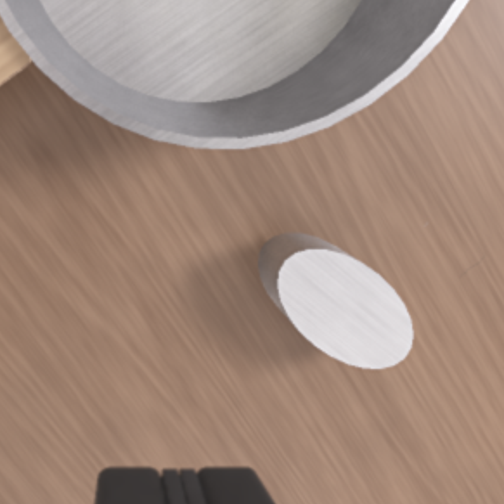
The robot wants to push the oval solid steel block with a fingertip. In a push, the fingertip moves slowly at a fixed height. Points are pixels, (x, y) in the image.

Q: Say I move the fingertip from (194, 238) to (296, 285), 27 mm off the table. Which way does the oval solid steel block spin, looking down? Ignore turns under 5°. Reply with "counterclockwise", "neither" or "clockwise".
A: neither
